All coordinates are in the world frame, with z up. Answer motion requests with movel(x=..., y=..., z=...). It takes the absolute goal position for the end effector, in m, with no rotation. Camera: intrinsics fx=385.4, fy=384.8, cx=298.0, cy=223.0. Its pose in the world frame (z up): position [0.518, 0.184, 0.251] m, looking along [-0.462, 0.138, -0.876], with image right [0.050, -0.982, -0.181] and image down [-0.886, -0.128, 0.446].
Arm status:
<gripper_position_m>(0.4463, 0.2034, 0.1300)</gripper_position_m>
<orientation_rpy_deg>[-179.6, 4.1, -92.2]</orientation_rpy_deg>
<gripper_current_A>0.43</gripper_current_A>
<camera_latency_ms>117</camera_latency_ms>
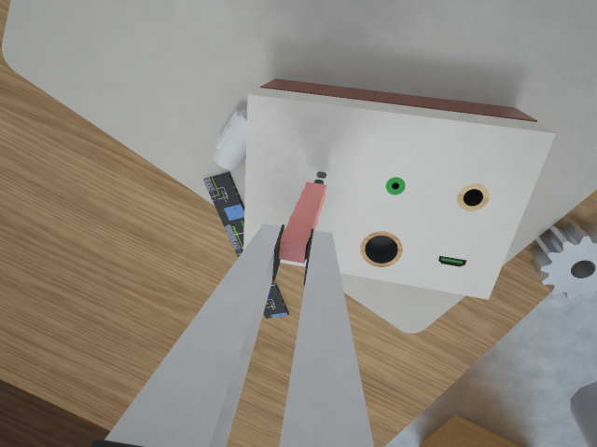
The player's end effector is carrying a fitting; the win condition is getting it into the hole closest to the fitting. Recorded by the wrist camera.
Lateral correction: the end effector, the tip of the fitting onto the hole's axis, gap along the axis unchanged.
movel(x=0.4465, y=0.2035, z=0.1300)

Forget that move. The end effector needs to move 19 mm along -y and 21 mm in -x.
movel(x=0.4253, y=0.1844, z=0.1300)
